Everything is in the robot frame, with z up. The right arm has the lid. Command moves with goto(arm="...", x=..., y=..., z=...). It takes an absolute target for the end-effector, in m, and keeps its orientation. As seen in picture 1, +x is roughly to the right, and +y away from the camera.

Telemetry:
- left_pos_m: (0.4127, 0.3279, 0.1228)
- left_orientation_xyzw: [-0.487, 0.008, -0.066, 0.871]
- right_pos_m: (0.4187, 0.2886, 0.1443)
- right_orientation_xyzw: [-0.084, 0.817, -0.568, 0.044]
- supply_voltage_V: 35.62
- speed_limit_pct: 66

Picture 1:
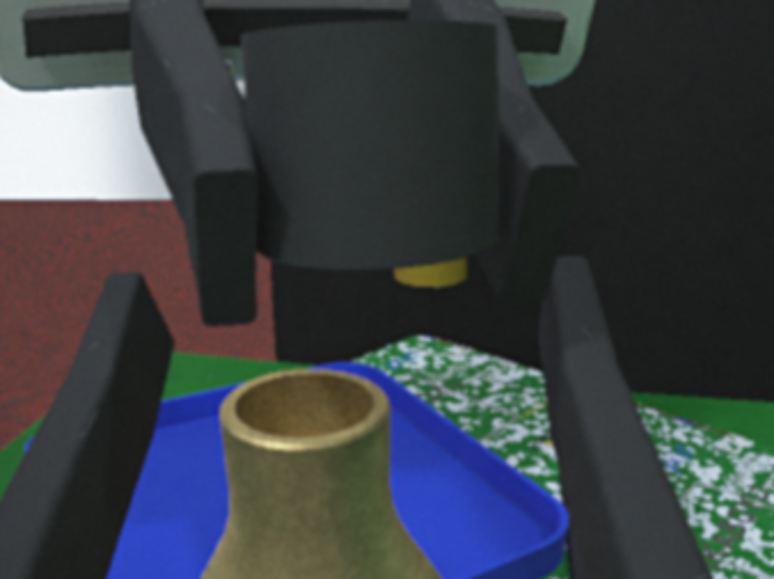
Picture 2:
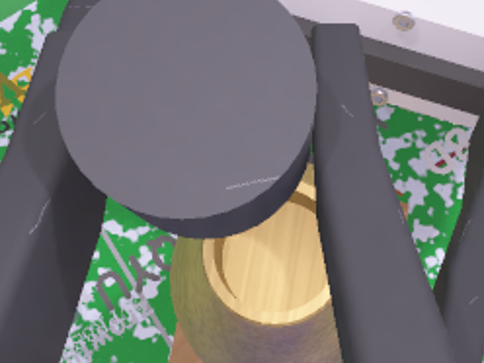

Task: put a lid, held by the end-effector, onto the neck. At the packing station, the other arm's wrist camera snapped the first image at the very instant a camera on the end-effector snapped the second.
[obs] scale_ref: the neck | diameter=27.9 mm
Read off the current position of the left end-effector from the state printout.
(0.4127, 0.3279, 0.1228)
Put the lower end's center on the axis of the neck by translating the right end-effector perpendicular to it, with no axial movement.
goto(arm="right", x=0.4071, y=0.3008, z=0.1443)
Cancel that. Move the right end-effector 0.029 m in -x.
goto(arm="right", x=0.3897, y=0.2886, z=0.1443)
